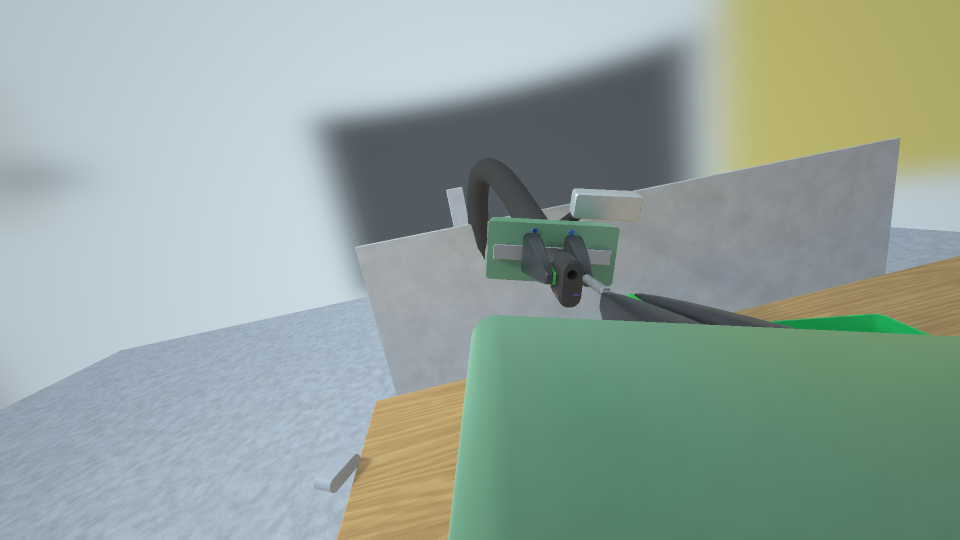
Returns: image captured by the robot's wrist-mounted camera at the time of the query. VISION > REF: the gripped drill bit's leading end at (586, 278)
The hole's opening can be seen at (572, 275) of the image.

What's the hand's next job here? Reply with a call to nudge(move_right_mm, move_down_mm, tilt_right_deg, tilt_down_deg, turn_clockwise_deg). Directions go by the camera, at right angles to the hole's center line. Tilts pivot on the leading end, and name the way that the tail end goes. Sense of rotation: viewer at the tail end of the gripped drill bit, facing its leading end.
nudge(-2.2, 3.8, -1, 2, 0)
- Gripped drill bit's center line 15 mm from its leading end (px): (595, 284)
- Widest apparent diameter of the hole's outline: 10 px
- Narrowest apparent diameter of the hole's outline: 10 px
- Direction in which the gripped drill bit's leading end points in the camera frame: [-0.01, -0.19, 0.98]
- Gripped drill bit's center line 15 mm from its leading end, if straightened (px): (594, 285)
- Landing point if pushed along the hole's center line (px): (576, 269)
